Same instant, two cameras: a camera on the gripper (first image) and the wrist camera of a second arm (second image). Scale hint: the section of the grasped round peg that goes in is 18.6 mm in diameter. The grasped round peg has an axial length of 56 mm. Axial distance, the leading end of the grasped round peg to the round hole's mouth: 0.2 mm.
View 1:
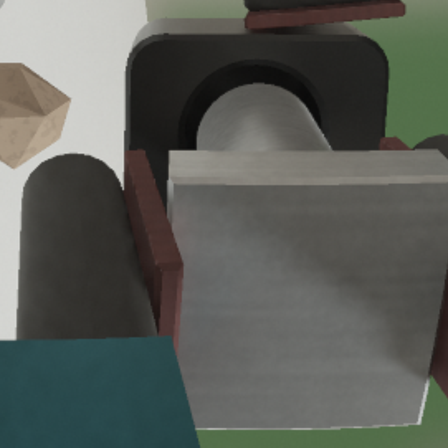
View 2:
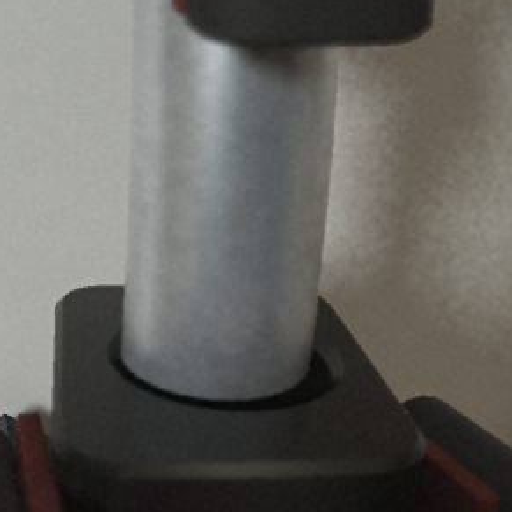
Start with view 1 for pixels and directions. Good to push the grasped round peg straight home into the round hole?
Not yet. Move the grasped round peg 1.3 mm toward the camera. Then slide it straight in.
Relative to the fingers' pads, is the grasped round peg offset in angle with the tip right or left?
right
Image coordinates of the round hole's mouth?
(254, 135)
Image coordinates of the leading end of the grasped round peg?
(256, 142)
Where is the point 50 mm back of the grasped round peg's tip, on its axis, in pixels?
(298, 285)
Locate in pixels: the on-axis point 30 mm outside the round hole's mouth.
(274, 202)
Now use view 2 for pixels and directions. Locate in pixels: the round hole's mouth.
(226, 354)
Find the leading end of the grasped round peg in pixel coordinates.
(215, 355)
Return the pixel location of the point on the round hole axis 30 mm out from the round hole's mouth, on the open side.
(247, 46)
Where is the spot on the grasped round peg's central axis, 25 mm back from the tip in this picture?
(233, 100)
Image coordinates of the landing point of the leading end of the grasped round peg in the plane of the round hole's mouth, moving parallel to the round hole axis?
(215, 356)
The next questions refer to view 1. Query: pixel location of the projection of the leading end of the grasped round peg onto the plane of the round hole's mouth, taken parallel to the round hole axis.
(256, 142)
